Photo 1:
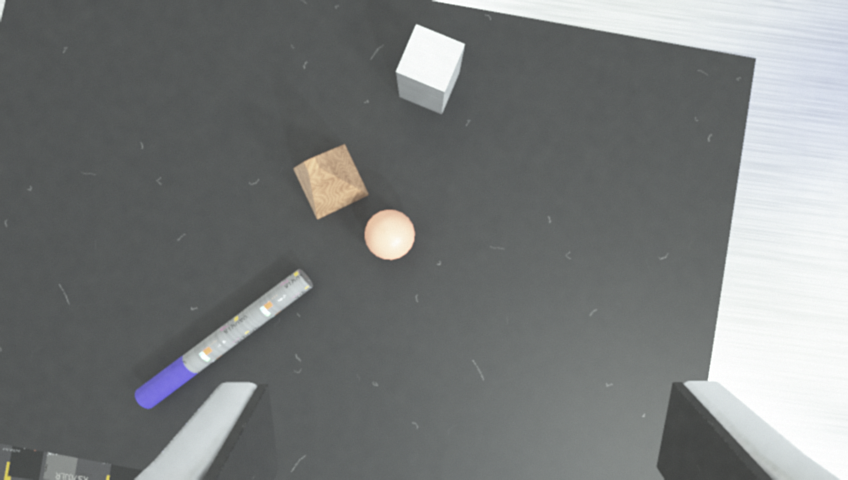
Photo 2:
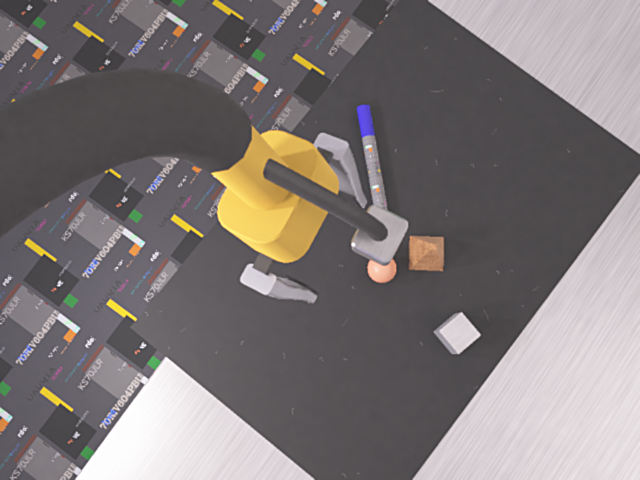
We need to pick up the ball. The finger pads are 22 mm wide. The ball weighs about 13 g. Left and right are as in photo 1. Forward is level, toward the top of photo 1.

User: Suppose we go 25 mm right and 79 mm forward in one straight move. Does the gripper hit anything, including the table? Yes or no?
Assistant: No
